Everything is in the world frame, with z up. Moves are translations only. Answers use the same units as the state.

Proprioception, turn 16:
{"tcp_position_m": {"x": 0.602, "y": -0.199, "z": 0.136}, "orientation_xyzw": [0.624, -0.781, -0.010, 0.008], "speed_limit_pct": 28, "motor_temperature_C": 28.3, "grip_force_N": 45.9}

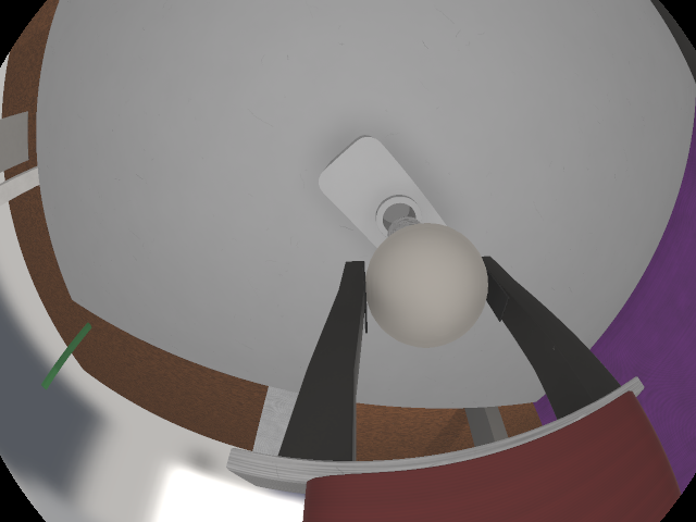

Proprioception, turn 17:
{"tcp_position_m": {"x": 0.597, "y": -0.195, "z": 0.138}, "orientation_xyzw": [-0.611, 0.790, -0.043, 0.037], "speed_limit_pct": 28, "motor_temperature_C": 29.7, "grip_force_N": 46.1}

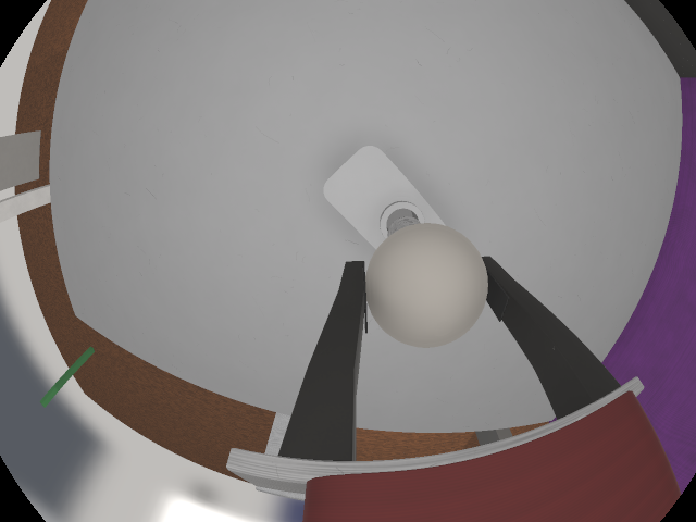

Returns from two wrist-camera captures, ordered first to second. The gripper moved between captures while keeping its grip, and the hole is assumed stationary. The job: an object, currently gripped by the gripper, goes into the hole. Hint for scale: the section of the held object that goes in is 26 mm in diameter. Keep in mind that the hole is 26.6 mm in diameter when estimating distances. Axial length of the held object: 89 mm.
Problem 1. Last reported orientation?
[-0.611, 0.790, -0.043, 0.037]
